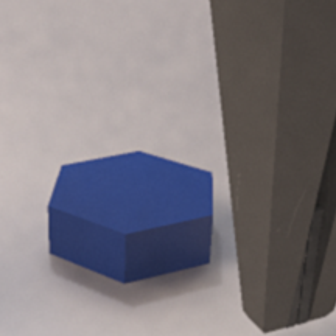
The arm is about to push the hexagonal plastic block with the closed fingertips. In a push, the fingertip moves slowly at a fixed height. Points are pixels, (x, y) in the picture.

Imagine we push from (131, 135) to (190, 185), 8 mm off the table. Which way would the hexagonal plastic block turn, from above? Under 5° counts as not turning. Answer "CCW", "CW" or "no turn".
CW
